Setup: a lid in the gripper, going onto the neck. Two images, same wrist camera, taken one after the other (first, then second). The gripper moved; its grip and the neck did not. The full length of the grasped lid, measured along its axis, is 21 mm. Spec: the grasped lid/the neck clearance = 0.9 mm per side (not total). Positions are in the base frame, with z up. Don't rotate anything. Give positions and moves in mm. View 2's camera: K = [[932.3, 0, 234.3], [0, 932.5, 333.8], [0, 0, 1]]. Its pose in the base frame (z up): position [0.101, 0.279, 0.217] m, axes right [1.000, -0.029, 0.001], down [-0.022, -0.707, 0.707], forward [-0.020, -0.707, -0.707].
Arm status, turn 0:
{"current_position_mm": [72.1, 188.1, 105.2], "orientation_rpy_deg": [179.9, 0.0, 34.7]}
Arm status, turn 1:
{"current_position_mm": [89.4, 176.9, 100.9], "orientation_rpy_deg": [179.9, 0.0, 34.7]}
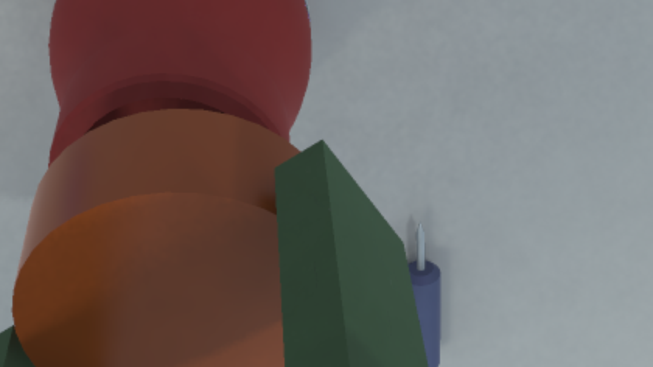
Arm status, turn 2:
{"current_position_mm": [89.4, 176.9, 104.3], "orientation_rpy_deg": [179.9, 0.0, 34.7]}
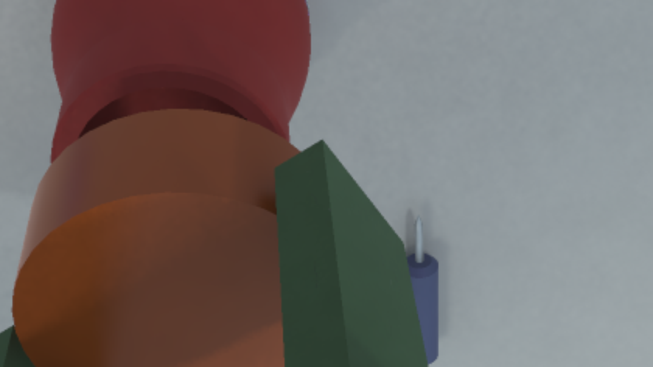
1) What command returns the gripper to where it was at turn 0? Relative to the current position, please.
[-17.3, 11.2, 0.9]
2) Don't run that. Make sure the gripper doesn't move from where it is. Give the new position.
[89.4, 176.9, 104.3]
